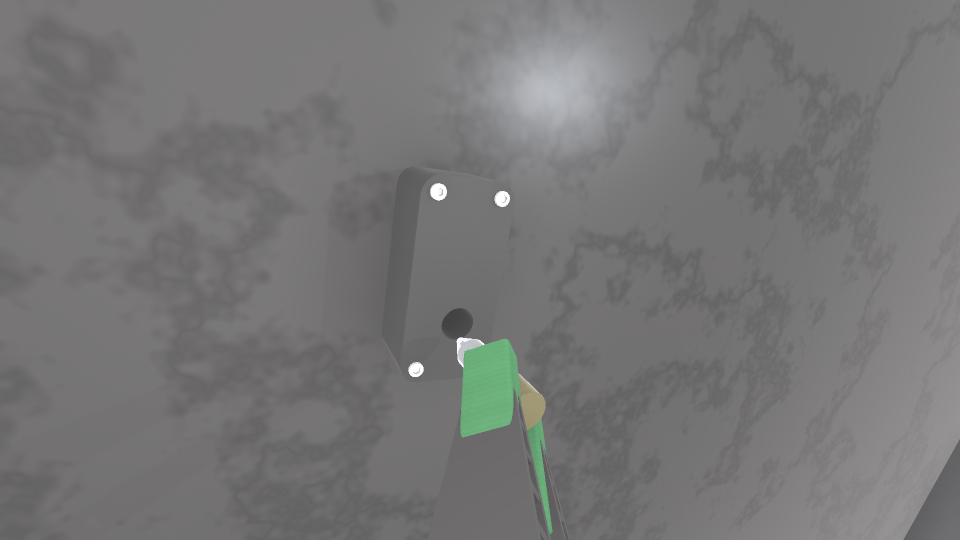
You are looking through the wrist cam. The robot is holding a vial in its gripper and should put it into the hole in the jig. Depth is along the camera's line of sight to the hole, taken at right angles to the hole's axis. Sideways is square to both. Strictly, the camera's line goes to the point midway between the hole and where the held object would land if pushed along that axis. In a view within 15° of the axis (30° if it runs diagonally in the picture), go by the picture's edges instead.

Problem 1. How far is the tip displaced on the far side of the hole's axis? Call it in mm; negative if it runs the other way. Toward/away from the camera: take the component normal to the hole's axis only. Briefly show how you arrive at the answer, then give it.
Tip at (460, 340), hole at (457, 324)
Gap along the axis ≈ 6.9 mm
Pushed straight in, it lands at (452, 332)
Its miss has a component of 2.7 px to the far side
Scale that way ≈ 2.34 px/mm
Offset = 2.7 / 2.34 = 1.2 mm
Answer: 1.2
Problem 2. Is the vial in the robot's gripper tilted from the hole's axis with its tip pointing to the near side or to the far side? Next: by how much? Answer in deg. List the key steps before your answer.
Tip at (460, 340)
30 mm back along its center line: (503, 387)
If it were straight, that would be at (501, 385)
The difference has a component of 2.4 px to the far side
At about 2.62 px/mm, that's 2.4 / 2.62 = 0.9 mm
Its tail end leans asin(0.9 / 30) = 2° that way, so its tip points to the near side
Answer: near side, 2 degrees
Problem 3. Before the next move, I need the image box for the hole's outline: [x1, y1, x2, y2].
[441, 308, 473, 339]
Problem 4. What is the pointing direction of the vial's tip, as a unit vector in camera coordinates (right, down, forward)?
[-0.45, -0.31, 0.83]
